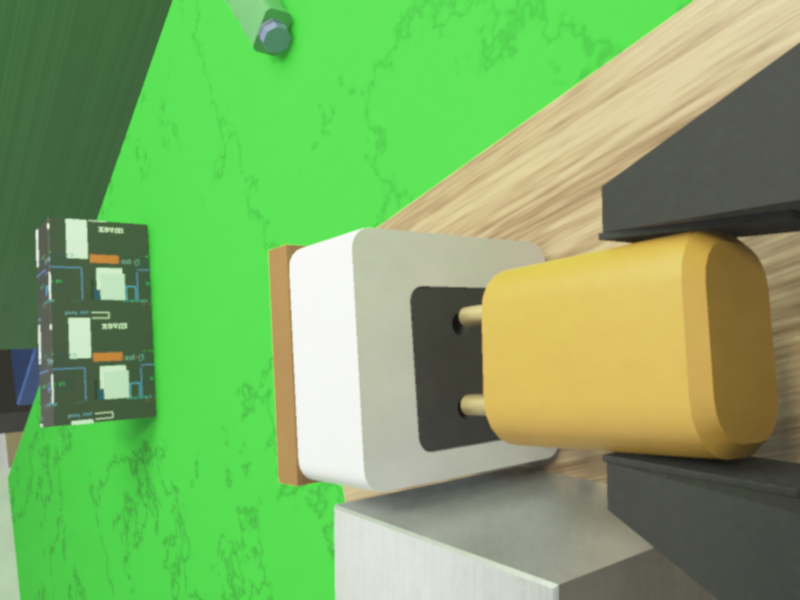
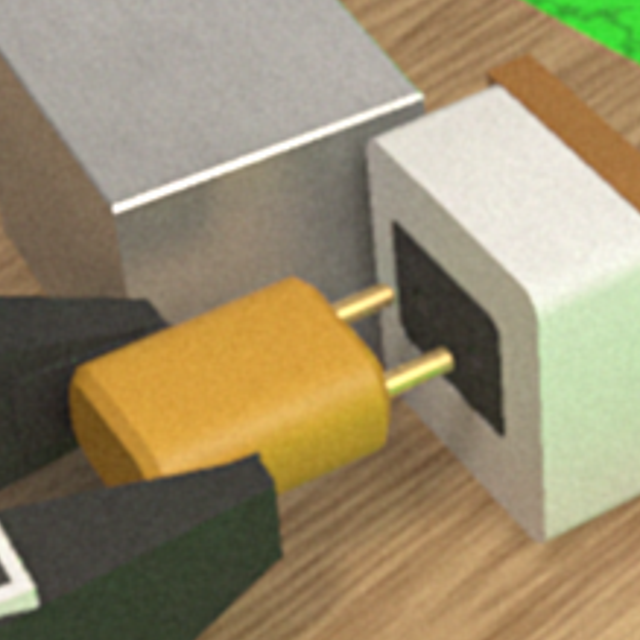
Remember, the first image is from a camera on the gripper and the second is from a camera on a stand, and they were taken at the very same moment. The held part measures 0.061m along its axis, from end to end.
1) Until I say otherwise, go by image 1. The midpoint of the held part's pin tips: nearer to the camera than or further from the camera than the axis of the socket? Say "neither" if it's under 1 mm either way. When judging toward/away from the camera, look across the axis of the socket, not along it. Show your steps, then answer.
Image 1: tip at (465, 360), socket at (463, 365)
Image 2: tip at (418, 325), socket at (447, 329)
Let g be the gap along the axis, d the offset away from image 1's camera, and s the offset downward in image 1
s ≈ -1.0 mm
In image 1 it looks 0.6 mm out along the axis: 0.69 g + 0.73 d = 0.6
In image 2 it looks 4.3 mm out along the axis: 0.93 g + 0.27 d + 0.25 s = 4.3
Solving: g = 6.4 mm, d = -5.2 mm
Final answer: nearer
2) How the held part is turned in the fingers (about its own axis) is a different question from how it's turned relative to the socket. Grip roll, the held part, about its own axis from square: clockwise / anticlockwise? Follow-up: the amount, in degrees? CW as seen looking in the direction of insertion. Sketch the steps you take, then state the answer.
Across its tip, its midline runs from (464, 308) to (467, 414)
Square in the fingers, that would run from (462, 307) to (469, 414)
So it's rolled about 4° clockwise
Final answer: clockwise, 4°
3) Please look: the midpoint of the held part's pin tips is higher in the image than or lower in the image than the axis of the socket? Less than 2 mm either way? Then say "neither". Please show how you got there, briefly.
Tip at (465, 360), socket at (463, 365)
Gap along the axis ≈ 6.4 mm
Pushed straight in, it lands at (446, 361)
Its miss has a component of 4.6 px toward the top of the picture
Scale that way ≈ 4.43 px/mm
Offset = 4.6 / 4.43 = 1.0 mm
Final answer: neither
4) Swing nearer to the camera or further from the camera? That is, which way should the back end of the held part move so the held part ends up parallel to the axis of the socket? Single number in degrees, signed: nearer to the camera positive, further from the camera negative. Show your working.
Tip at (465, 360)
50 mm back along its center line: (675, 345)
If it were straight, that would be at (680, 348)
The difference has a component of 4.8 px nearer to the camera
At about 3.34 px/mm, that's 4.8 / 3.34 = 1.4 mm
Its back end leans asin(1.4 / 50) = 2° that way, so its tip points further from the camera
Final answer: -2
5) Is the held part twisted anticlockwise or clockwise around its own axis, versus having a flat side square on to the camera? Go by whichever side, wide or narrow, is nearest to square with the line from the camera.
clockwise
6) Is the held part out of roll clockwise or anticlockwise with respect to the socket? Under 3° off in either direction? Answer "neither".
clockwise
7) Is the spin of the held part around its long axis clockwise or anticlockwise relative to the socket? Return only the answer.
clockwise
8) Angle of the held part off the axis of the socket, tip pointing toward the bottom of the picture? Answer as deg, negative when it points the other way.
0
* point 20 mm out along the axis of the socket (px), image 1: (530, 362)
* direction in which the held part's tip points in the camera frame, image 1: [-0.59, 0.12, 0.80]
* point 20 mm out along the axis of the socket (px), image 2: (351, 373)
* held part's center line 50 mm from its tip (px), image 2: (169, 436)
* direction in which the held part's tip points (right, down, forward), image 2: [0.85, -0.39, 0.36]
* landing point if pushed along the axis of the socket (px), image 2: (449, 310)
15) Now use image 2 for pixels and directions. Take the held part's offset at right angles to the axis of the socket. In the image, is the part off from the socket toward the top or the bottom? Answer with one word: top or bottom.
top
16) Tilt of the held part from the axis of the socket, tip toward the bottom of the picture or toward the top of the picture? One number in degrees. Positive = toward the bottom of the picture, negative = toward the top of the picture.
1
